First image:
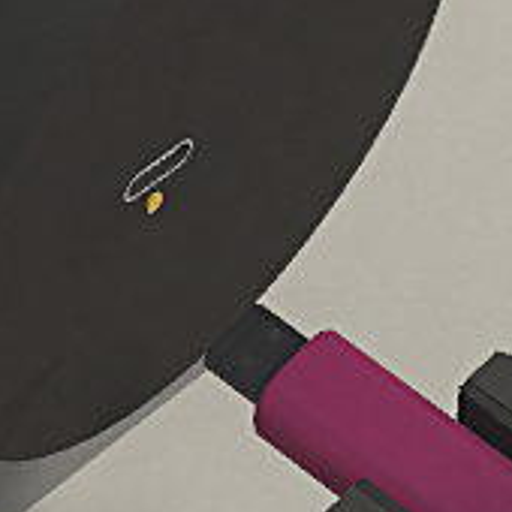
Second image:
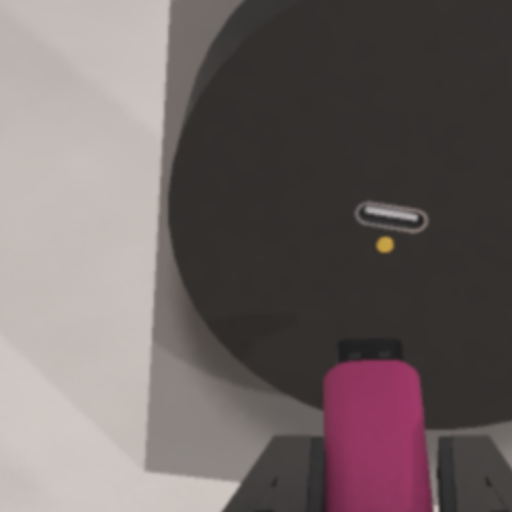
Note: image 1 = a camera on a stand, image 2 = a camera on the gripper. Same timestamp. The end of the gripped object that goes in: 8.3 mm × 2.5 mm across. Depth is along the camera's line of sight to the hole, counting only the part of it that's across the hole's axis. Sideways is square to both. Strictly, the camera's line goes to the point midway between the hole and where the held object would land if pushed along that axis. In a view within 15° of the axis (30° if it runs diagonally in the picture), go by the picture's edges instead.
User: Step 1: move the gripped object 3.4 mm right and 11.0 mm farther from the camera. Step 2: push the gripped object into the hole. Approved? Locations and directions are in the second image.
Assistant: Not yet. That move goes the wrong way. Turn the gripped object 11.6° clockwise, as seen from its tail end. Shift the gripped object 3.4 mm right and 11.0 mm closer to the camera. Then slide it straight in.
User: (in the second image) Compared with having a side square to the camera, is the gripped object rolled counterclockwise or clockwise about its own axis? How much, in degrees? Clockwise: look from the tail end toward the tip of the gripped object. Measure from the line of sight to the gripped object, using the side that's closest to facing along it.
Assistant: Clockwise, 2.2°
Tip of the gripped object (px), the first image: (230, 333)
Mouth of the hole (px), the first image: (158, 169)
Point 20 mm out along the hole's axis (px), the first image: (328, 299)
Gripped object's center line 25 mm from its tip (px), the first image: (452, 499)
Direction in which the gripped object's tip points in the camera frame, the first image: [-0.72, -0.49, 0.49]
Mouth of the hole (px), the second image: (391, 217)
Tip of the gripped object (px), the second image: (368, 344)
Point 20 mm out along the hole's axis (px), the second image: (396, 318)
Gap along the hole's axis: 11.7 mm
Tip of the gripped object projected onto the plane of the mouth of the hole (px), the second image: (367, 287)
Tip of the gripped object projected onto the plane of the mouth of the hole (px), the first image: (135, 259)
